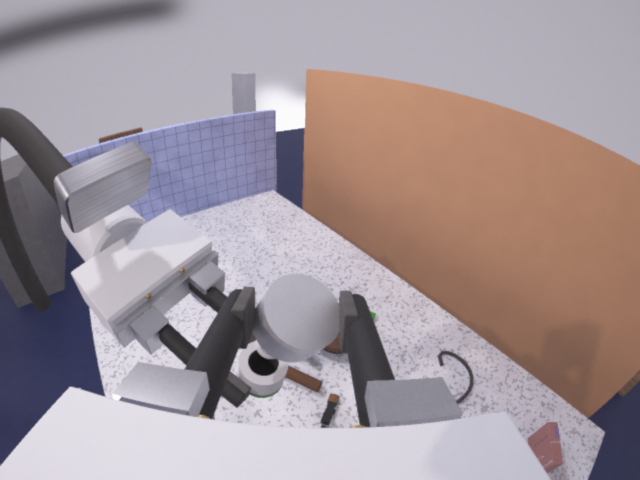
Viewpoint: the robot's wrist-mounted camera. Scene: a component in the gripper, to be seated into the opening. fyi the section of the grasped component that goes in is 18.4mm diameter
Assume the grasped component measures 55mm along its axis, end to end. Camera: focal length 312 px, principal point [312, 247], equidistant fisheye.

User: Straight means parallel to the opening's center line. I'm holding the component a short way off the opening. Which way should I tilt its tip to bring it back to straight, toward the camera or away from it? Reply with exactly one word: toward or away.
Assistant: toward
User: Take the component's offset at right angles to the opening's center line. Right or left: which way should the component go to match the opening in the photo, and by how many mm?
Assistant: Left, 1.9 mm
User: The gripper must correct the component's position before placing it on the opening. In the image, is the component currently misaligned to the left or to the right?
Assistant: To the right
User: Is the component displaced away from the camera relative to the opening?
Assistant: Yes
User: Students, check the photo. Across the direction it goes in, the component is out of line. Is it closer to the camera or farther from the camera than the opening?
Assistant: Farther
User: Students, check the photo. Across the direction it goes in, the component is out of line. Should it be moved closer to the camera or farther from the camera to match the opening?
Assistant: Closer
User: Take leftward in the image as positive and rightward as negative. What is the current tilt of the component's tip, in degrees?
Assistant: 14°
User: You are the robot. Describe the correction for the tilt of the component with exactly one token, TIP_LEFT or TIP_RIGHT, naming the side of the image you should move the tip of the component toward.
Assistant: TIP_RIGHT
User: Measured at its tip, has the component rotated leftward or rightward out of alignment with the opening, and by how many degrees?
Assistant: Leftward, 14°
